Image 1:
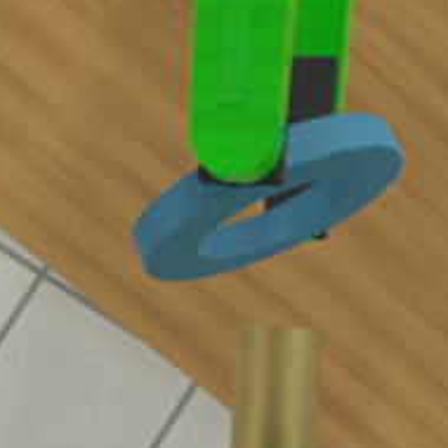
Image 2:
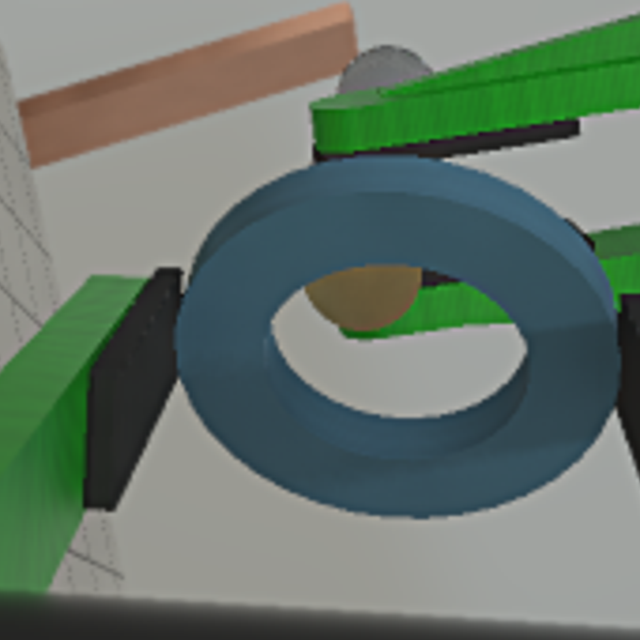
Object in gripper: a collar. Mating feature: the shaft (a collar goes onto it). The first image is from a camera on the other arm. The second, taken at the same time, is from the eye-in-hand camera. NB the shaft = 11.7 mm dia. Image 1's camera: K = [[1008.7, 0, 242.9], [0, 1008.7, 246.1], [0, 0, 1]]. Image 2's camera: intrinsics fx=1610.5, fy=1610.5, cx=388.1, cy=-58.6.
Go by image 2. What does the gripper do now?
Swing the collar's tail end 3° to the right and 27° toward the top of the picture, pivoting on its leading end. Move the collar 3.9 mm to the left. Then push it straight on.
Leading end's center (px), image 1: (276, 220)
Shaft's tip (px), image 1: (280, 329)
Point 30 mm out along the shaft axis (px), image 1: (292, 118)
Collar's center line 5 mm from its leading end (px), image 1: (261, 188)
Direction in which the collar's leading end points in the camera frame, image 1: [0.39, 0.89, -0.25]
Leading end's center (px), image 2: (399, 325)
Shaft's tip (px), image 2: (361, 271)
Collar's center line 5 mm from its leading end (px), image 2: (395, 366)
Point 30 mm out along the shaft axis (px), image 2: (347, 369)
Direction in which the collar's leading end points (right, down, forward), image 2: [0.08, -0.51, 0.86]
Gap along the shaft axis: 14.6 mm
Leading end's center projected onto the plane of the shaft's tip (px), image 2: (402, 281)
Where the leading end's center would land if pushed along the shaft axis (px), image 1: (269, 327)
